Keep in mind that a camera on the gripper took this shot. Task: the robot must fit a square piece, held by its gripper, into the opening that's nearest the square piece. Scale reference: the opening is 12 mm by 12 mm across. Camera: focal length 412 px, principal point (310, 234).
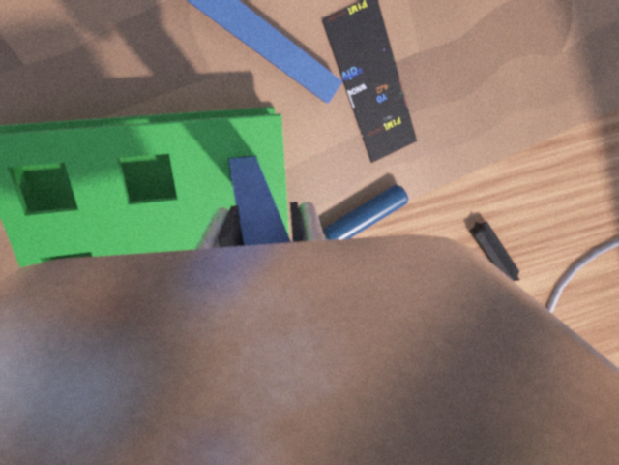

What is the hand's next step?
It's lined up and straight, so slide it straight in.
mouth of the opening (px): (244, 170)
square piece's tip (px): (243, 170)
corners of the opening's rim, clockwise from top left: (228, 158), (256, 155), (258, 182), (231, 185)
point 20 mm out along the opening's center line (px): (247, 184)
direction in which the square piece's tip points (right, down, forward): [-0.22, -0.42, 0.88]
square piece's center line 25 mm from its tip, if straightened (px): (248, 188)
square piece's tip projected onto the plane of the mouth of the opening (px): (243, 170)
